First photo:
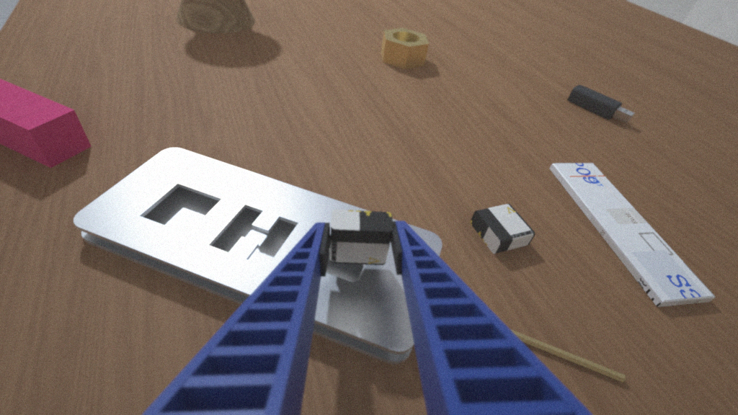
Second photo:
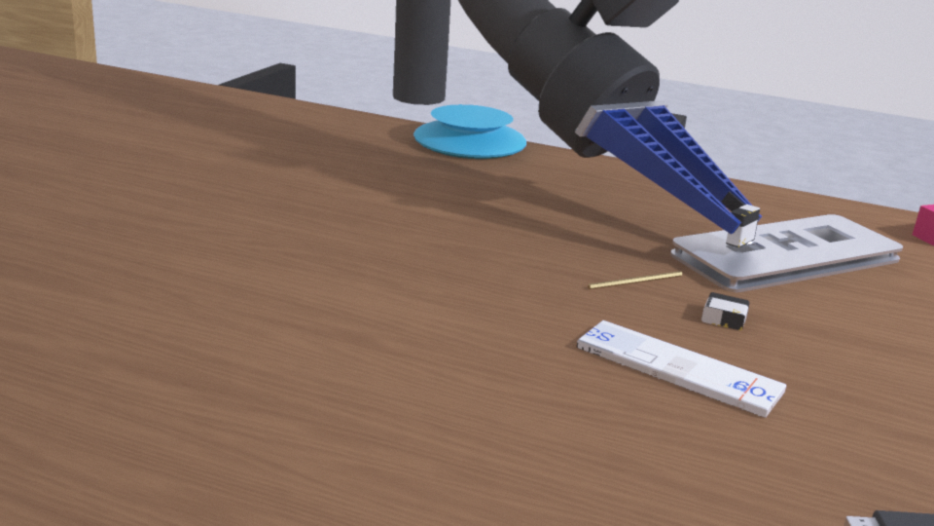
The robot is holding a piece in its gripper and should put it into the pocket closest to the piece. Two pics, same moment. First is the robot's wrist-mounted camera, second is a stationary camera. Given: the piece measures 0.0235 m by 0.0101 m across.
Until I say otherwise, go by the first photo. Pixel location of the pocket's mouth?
(333, 261)

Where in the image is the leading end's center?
(357, 254)

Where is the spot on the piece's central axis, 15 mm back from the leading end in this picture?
(360, 231)

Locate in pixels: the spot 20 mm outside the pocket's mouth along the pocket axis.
(336, 230)

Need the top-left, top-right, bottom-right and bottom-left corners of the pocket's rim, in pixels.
(313, 243), (365, 261), (356, 281), (301, 262)

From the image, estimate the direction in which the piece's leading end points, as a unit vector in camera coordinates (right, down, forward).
[-0.10, 0.69, 0.72]

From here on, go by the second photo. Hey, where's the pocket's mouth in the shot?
(745, 247)

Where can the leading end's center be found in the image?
(740, 241)

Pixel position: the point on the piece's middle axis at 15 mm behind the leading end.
(744, 220)

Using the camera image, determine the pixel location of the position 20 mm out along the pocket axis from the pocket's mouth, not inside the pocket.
(751, 219)

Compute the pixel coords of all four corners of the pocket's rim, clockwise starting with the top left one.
(725, 245), (753, 241), (766, 248), (737, 252)

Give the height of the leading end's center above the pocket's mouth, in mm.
6.4

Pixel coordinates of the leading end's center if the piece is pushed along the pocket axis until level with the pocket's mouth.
(738, 250)

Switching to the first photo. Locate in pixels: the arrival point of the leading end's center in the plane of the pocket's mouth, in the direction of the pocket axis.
(356, 263)

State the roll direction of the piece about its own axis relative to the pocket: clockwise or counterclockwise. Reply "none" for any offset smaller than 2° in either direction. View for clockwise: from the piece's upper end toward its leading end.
Counterclockwise

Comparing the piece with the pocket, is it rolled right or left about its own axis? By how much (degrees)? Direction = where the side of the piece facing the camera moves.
21° right

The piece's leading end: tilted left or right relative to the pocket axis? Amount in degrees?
1° right

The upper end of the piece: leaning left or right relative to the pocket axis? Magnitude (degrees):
1° left
